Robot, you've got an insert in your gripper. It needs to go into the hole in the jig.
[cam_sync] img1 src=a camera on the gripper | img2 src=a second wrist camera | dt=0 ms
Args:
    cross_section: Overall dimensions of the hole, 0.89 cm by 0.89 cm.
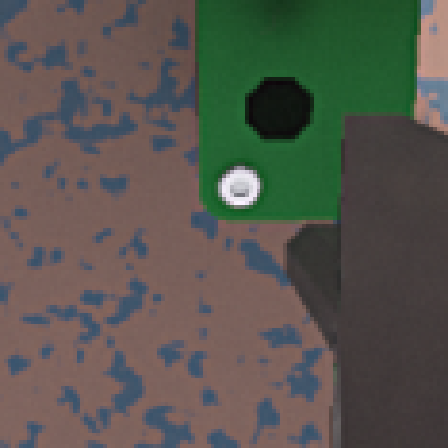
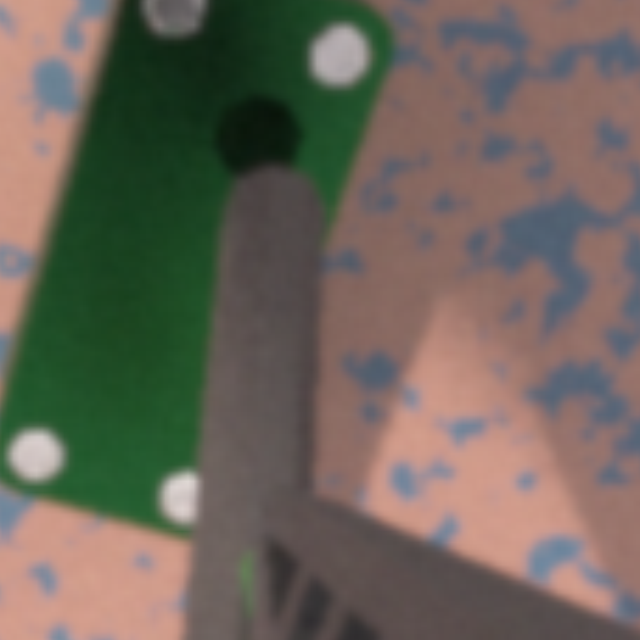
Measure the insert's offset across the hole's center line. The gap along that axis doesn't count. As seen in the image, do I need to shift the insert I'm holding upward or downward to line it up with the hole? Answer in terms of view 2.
downward

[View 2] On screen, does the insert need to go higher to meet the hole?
No

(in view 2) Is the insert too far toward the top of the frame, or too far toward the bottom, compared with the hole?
Too far toward the top

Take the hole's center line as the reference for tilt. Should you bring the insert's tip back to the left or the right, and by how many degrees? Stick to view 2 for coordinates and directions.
The left, 5°

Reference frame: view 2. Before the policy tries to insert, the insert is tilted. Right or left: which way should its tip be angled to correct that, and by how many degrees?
Left, 5 degrees

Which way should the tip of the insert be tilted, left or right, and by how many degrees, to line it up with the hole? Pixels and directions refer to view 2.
Left, 5 degrees

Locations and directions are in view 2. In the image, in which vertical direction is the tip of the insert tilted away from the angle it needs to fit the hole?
Up

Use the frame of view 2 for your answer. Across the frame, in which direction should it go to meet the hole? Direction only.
right
